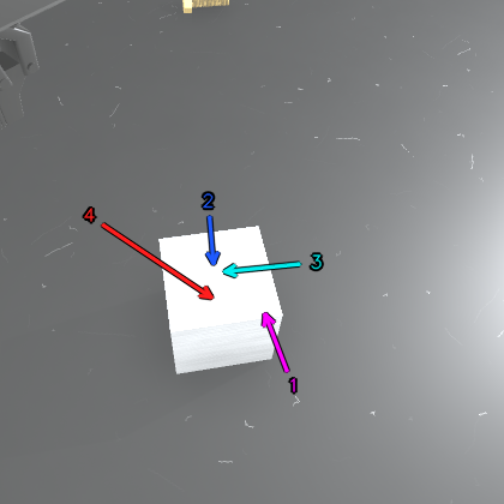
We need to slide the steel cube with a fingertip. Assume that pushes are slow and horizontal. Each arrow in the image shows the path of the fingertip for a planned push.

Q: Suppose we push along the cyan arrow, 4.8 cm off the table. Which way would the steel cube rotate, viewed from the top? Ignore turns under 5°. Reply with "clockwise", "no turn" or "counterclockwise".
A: counterclockwise
